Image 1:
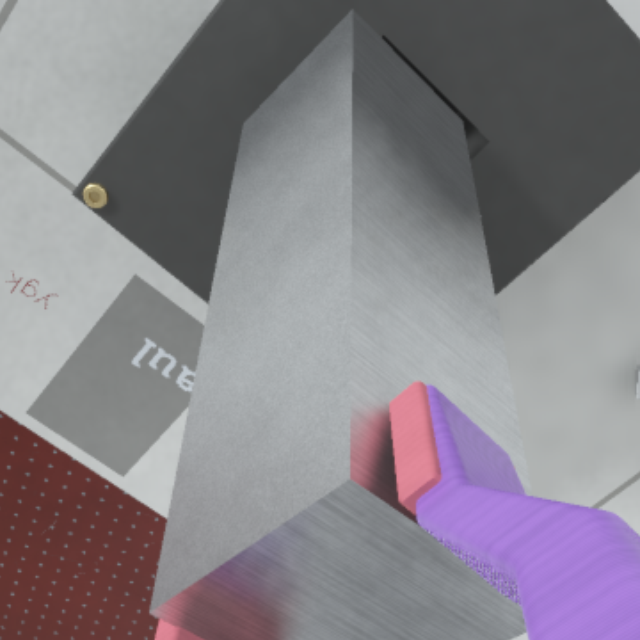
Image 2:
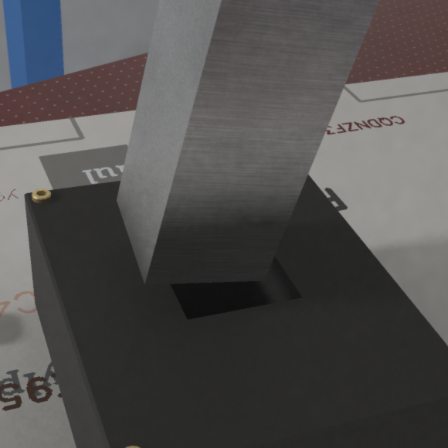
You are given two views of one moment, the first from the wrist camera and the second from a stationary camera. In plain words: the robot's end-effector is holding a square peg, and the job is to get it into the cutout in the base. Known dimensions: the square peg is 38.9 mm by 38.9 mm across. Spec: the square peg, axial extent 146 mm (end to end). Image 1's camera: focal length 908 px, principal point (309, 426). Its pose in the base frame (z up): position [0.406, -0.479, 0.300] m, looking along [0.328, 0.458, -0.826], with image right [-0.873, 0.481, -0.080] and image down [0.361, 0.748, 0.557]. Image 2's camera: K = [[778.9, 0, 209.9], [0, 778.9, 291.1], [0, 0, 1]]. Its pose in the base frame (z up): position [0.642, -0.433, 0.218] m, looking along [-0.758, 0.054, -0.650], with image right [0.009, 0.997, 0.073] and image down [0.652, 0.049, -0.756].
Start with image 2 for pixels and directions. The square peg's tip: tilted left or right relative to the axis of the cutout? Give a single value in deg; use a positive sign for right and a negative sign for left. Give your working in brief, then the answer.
Tip at (188, 239)
50 mm back along its center line: (230, 103)
If it were straight, that would be at (198, 94)
The difference has a component of 32.5 px right
At about 3.63 px/mm, that's 32.5 / 3.63 = 9.0 mm
Its back end leans asin(9.0 / 50) = 10° that way, so its tip points left
So: -10
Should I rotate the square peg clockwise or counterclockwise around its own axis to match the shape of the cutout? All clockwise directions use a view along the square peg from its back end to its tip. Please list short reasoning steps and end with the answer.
Across its tip, its midline runs from (129, 240) to (244, 239)
Matched to the cutout, that would run from (130, 241) to (243, 237)
So it's rolled about 2° clockwise
So: Counterclockwise
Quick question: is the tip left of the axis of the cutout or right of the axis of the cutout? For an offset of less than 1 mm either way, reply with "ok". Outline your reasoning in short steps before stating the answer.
Tip at (188, 239), cutout at (224, 270)
Gap along the axis ≈ 14.0 mm
Pushed straight in, it lands at (186, 273)
Its miss has a component of 37.4 px left
Scale that way ≈ 3.02 px/mm
Offset = 37.4 / 3.02 = 12.4 mm
So: Left
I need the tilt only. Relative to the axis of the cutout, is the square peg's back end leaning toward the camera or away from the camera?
Toward
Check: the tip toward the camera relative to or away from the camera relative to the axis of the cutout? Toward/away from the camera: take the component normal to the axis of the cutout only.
Toward
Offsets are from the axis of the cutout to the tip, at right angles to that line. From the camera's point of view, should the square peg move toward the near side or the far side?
Toward the far side.
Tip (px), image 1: (352, 122)
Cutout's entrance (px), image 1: (385, 145)
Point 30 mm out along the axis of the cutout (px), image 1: (383, 182)
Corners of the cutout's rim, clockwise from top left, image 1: (383, 34), (490, 141), (386, 242), (282, 148)
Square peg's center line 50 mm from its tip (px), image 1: (351, 230)
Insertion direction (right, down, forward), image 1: [0.08, -0.56, 0.83]
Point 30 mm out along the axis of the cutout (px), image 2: (232, 194)
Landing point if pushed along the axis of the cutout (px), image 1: (354, 107)
